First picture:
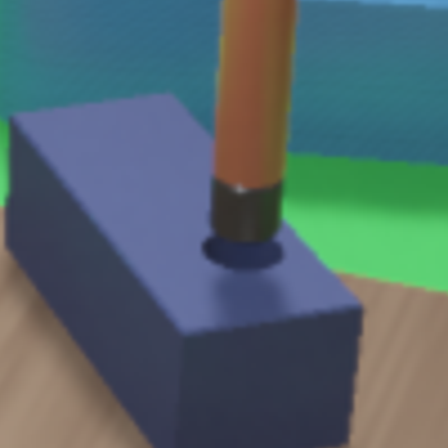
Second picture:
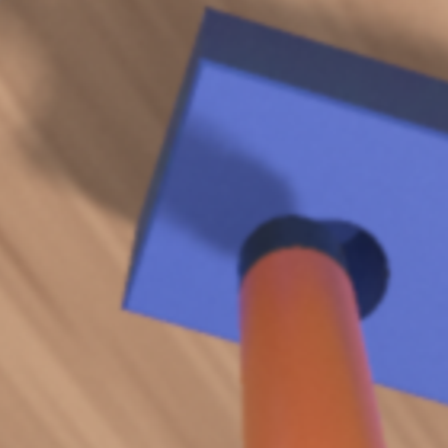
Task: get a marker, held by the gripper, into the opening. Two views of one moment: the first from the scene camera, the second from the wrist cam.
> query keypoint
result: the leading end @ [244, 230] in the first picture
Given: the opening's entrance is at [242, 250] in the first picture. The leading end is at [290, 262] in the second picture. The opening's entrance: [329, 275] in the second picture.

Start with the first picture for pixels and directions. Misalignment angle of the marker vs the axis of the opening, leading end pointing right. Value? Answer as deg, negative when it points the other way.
1
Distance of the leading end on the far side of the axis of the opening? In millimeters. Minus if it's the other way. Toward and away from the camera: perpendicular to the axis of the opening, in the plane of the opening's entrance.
-7.0
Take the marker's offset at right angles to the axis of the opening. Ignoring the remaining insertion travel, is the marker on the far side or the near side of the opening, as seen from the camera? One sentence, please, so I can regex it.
It is on the near side.
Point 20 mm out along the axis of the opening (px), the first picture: [252, 149]
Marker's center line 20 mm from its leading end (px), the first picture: [251, 127]
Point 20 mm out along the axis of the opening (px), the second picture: [340, 346]
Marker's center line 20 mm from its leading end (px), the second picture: [299, 334]
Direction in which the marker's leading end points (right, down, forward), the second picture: [0.02, -0.32, 0.95]
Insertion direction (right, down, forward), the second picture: [0.03, -0.33, 0.94]
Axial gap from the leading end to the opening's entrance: 7.9 mm
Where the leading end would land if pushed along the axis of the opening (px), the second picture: [288, 237]
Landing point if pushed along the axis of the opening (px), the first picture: [240, 270]
